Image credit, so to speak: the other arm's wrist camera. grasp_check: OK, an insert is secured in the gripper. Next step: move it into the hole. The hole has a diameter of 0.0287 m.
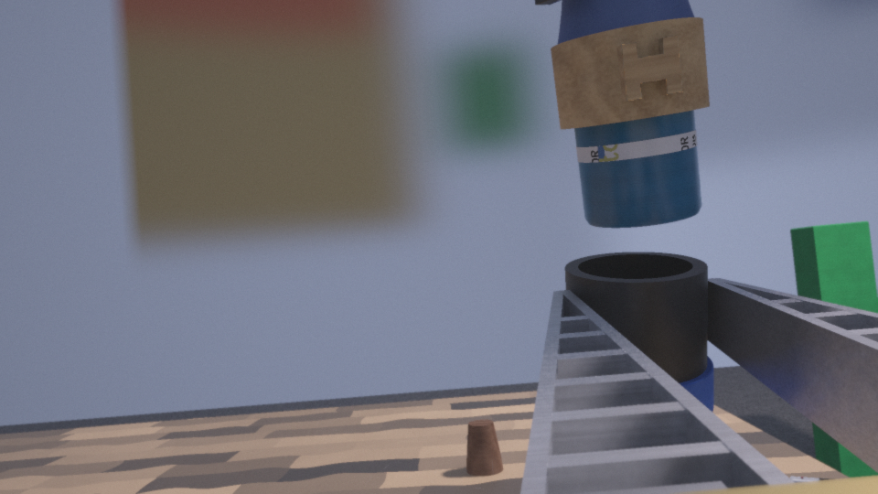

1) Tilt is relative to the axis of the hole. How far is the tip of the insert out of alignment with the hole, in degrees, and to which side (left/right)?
4 degrees, right

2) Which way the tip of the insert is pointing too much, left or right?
It points too much to the right.

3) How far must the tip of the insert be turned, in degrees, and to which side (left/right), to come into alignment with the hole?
4 degrees, left

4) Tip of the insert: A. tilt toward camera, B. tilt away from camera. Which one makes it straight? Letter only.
A

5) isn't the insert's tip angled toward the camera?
no

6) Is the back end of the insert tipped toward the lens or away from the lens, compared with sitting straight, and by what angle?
Toward the lens, 2°

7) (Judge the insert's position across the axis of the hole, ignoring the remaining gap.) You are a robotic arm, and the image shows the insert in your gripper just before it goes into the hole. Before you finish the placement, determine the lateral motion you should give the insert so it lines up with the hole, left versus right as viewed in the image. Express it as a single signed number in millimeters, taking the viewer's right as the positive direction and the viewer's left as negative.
-2.2 mm
